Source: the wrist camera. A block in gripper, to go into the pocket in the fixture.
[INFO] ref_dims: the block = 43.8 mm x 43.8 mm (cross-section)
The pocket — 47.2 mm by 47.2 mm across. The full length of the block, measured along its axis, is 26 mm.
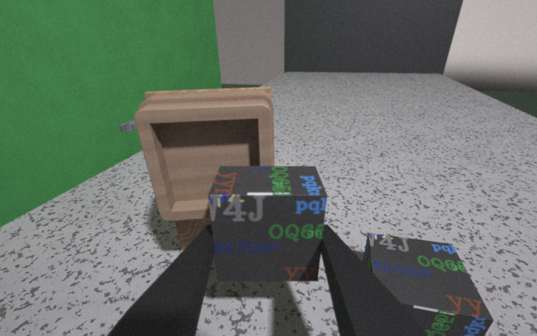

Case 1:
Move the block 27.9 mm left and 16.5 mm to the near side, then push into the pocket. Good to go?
Not yet. Tilt the block's tail end 5° right and 2° to the far side, pivoting on its leading end. Then make that move, and guide it straight in.

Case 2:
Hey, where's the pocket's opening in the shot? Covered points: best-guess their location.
x=211, y=168

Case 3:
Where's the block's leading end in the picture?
x=267, y=206

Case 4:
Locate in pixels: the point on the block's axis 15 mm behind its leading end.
x=267, y=224

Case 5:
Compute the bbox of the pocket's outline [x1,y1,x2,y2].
[149, 118, 261, 211]

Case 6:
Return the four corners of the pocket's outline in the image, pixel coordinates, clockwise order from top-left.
x=149, y=123, x=258, y=118, x=261, y=205, x=170, y=211

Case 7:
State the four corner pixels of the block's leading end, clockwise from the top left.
x=220, y=165, x=315, y=165, x=309, y=241, x=226, y=241

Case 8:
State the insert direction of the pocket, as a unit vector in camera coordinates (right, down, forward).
[-0.09, -0.45, 0.89]

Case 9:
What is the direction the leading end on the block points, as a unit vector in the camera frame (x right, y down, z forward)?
[0.00, -0.41, 0.91]

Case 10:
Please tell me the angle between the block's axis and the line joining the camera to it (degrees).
33

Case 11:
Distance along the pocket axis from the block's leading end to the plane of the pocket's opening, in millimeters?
7.3 mm

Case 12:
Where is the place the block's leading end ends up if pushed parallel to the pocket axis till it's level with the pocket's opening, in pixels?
x=266, y=197

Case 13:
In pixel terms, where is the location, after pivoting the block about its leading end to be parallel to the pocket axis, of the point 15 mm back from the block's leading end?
x=270, y=225

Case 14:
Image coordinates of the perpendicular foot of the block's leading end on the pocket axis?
x=209, y=175

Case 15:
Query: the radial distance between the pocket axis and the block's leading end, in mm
32.4
